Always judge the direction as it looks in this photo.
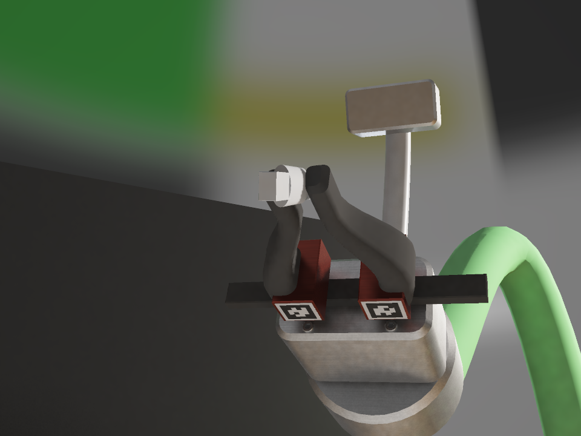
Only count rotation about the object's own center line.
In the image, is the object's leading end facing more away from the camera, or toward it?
Toward
